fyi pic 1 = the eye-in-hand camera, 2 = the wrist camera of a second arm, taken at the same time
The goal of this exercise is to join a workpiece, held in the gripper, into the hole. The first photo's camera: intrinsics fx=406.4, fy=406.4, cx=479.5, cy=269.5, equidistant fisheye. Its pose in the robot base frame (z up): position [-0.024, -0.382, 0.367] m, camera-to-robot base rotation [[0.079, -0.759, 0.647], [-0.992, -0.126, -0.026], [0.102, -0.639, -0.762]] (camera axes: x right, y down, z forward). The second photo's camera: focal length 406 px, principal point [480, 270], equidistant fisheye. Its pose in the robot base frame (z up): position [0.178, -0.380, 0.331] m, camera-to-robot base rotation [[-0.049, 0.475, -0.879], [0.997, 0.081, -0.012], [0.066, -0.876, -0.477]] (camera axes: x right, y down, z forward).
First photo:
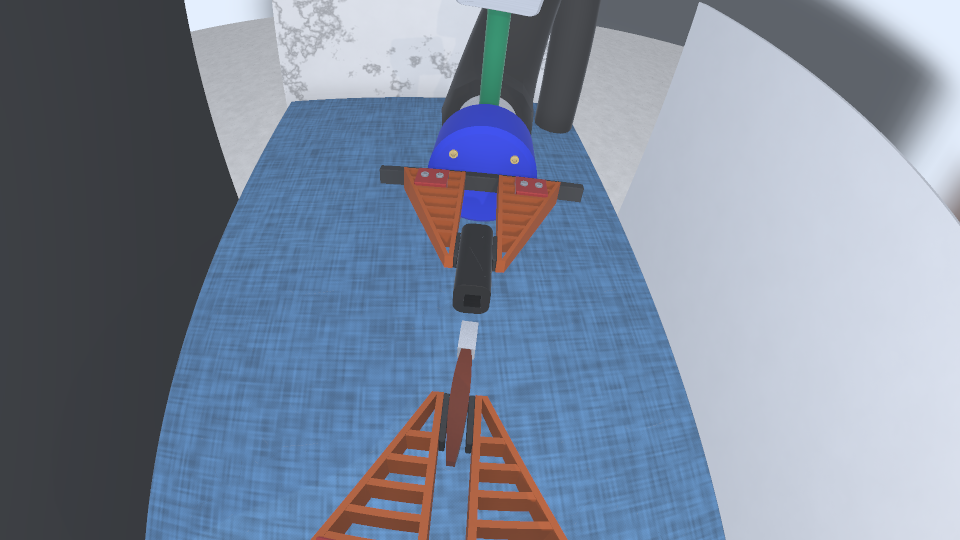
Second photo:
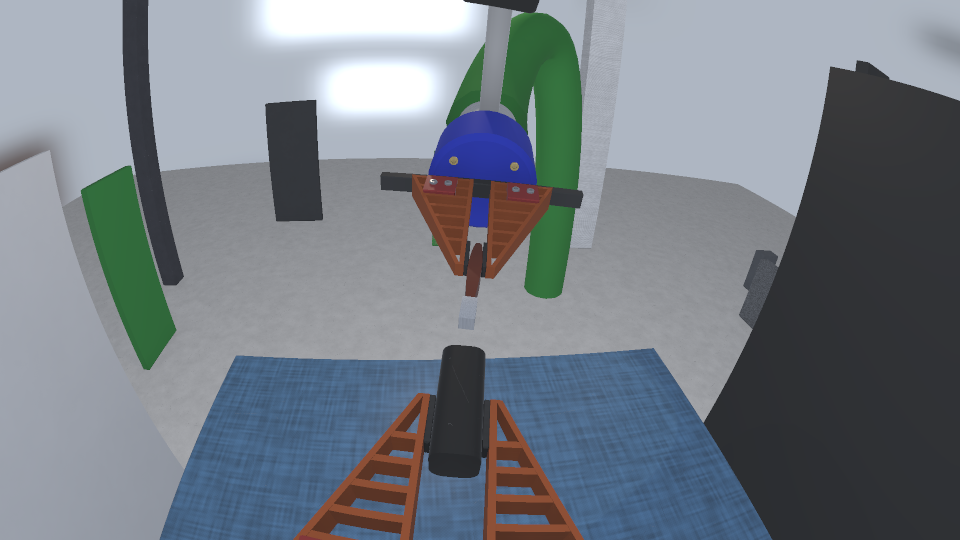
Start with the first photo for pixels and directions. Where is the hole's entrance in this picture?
[472, 301]

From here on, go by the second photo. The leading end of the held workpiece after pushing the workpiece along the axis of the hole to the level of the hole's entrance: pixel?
[463, 355]

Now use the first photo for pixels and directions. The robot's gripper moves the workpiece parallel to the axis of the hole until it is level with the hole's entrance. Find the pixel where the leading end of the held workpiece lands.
[472, 295]

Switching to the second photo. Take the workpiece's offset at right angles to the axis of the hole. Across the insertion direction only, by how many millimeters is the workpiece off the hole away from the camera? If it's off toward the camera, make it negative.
-3.1 mm

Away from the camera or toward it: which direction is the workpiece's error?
Toward the camera.

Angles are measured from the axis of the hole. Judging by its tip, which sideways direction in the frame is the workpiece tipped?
Left

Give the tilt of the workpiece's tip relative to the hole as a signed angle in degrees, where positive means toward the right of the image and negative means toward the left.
-3°

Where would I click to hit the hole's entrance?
[462, 361]

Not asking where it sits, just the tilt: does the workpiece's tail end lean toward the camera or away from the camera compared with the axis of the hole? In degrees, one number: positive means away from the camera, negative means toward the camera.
0

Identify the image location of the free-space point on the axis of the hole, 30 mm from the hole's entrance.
[467, 305]

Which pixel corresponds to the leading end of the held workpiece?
[466, 323]

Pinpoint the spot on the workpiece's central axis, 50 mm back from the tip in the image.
[477, 250]

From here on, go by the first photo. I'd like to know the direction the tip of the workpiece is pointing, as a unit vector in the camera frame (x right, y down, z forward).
[0.09, -0.66, 0.74]

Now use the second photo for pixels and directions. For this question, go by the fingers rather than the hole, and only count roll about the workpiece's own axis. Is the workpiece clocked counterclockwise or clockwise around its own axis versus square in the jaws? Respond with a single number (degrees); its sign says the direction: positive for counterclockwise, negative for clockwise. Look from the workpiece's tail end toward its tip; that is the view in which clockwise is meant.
0

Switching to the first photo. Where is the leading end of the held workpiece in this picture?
[469, 326]

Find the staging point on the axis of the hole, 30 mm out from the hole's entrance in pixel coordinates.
[467, 362]

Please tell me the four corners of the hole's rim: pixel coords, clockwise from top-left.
[464, 294], [481, 295], [480, 307], [463, 306]

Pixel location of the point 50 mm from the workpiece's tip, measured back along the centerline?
[451, 454]
